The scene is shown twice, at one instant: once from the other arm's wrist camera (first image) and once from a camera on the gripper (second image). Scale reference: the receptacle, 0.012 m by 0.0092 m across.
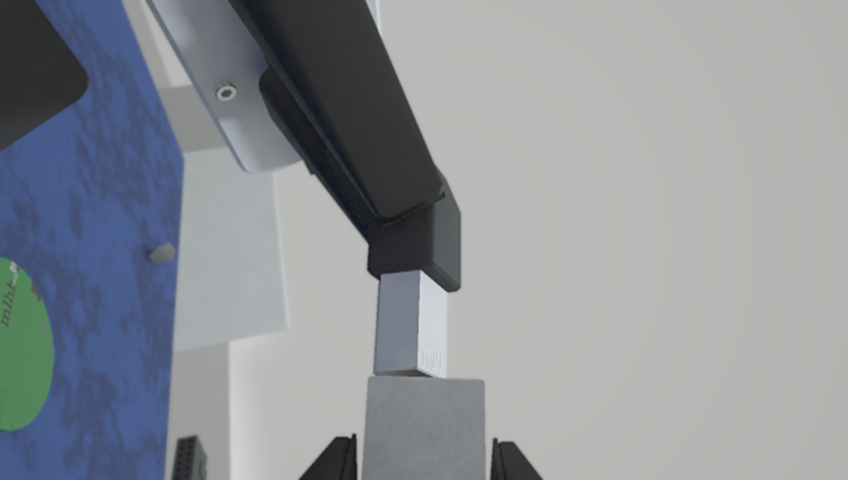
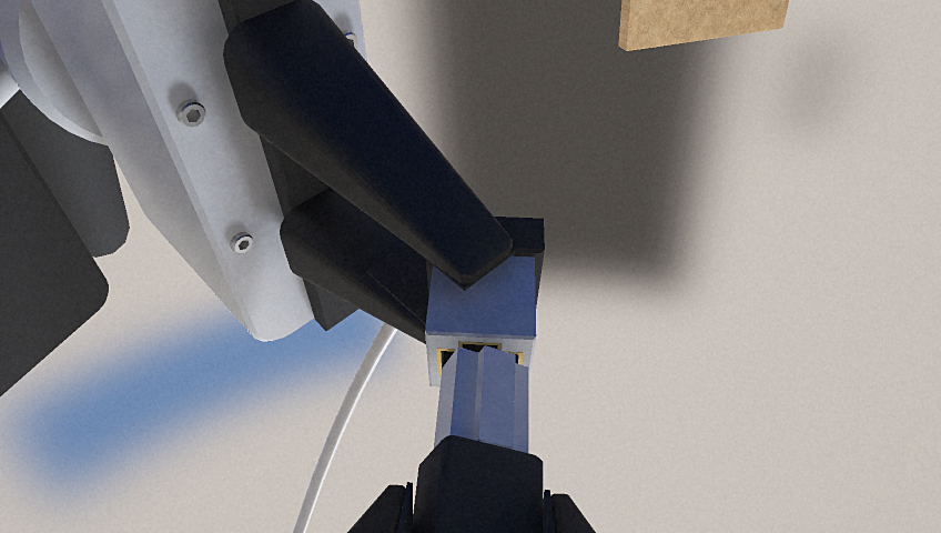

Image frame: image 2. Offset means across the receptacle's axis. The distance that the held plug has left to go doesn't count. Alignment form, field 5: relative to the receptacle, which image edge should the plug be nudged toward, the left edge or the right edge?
Left edge
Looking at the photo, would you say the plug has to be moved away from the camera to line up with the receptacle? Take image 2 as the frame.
Yes
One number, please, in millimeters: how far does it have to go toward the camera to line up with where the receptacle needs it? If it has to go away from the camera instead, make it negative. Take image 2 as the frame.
-2.1 mm
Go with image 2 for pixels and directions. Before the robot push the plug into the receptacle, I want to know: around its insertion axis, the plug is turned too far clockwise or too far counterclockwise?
Too far clockwise
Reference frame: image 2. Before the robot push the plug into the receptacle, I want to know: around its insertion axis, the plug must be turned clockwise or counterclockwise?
Counterclockwise
